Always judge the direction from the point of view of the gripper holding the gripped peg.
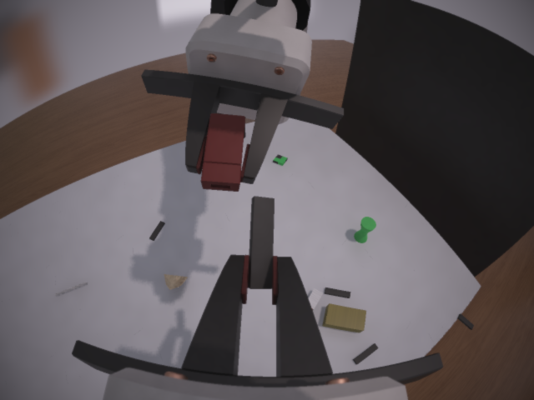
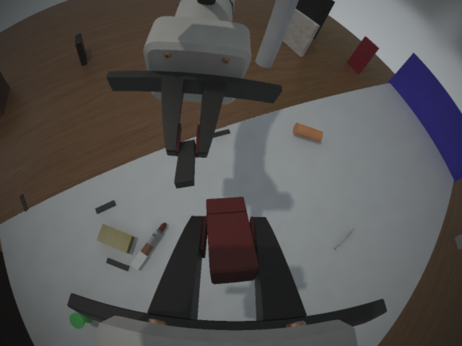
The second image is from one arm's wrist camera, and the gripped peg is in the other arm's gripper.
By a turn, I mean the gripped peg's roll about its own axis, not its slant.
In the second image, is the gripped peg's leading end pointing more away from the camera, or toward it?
Toward
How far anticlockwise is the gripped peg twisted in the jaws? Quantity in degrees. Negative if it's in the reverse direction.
-16
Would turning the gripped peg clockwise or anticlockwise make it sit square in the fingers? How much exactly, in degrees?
Anticlockwise, 16°
